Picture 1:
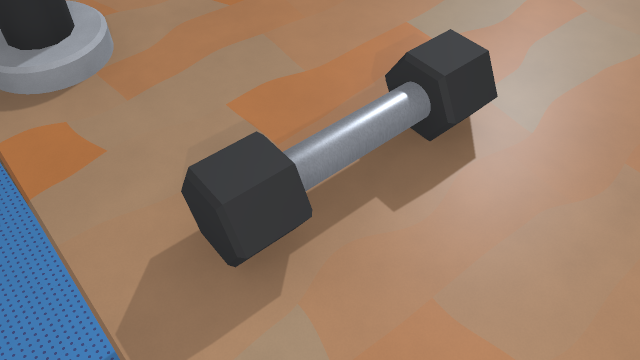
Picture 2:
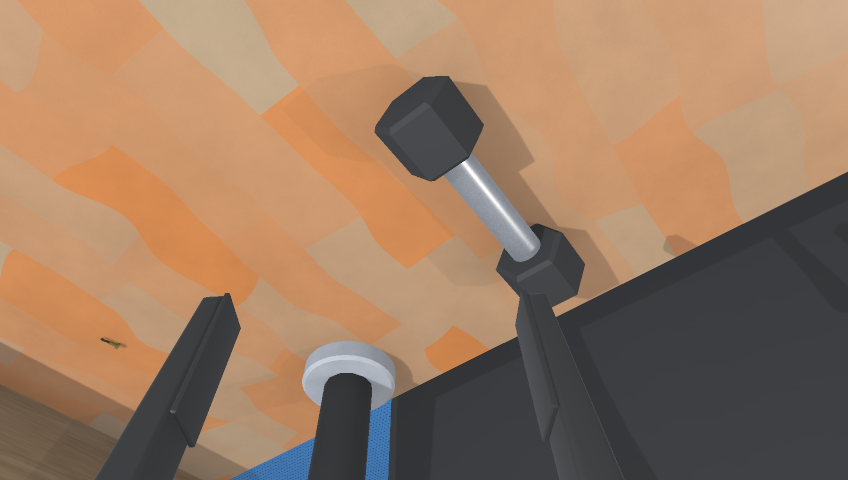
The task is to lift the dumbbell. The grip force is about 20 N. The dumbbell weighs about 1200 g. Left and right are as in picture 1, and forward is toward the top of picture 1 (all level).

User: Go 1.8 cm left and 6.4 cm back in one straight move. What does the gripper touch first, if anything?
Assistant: Nothing
